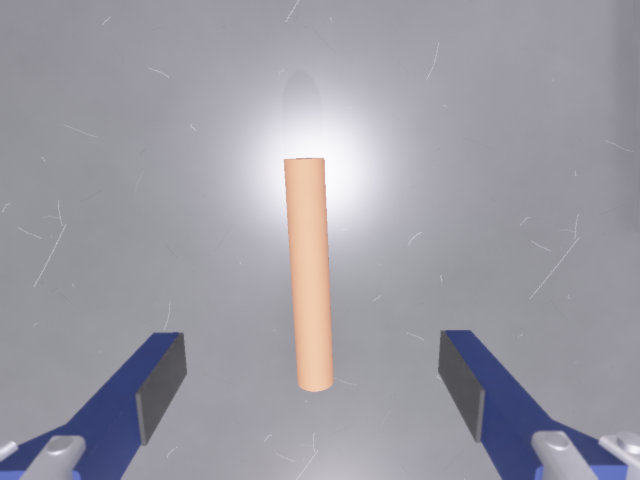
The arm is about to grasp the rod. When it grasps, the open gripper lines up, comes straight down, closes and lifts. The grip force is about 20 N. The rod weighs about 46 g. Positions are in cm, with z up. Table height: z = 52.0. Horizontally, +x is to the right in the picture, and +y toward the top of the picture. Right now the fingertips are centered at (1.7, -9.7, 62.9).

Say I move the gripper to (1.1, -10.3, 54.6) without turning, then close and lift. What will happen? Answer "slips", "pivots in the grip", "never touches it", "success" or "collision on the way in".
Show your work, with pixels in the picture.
Open fingertips: (222, 286) and (382, 285)
Their height above the table: 2.6 cm
Way in: clear.
Between the pads: nothing. They close 0.4 cm short of it.
Answer: never touches it
